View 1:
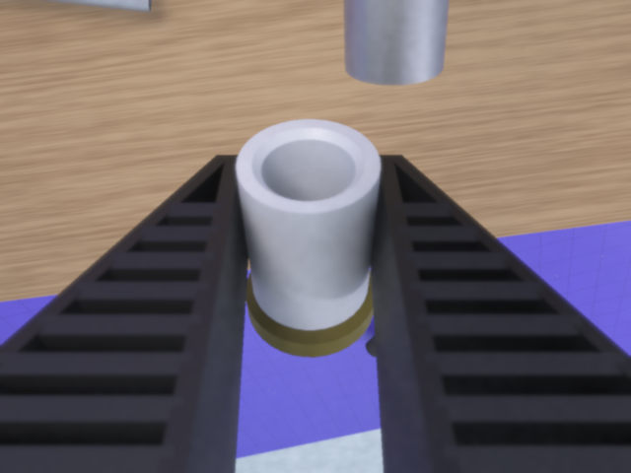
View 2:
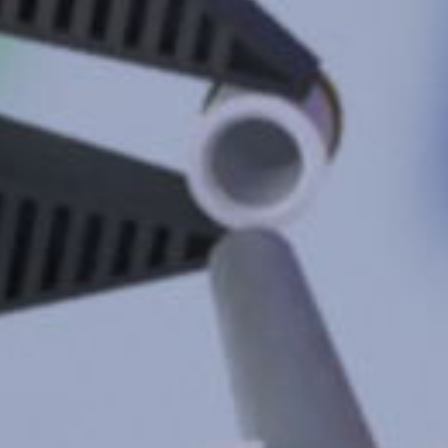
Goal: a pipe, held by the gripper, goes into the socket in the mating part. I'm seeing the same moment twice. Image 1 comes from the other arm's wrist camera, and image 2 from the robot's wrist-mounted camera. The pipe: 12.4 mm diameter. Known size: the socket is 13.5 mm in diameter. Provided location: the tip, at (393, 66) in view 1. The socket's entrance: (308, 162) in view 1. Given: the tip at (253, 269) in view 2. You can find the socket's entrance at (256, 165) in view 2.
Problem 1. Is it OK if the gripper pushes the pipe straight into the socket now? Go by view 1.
Not yet. Tilt the pipe's rear end 3.5° right and 9.8° toward the camera, pivoting on its tip. Shift the pipe 10.8 mm left and 4.2 mm toward the camera. Then slide it straight in.
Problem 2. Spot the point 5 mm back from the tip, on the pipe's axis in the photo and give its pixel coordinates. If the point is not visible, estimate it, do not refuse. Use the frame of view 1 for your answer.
(394, 26)
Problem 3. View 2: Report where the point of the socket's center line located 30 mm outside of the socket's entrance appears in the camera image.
(234, 222)
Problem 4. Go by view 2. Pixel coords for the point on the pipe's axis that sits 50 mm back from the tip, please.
(298, 415)
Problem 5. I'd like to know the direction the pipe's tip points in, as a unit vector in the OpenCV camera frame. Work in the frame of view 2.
[-0.15, -0.30, 0.94]
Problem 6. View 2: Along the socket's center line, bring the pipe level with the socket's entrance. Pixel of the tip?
(261, 242)
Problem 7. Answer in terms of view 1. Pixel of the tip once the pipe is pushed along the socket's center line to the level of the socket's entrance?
(384, 146)
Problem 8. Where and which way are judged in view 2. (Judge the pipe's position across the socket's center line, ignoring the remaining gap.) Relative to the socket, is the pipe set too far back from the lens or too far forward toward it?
Too far back from the lens, 10.7 mm.
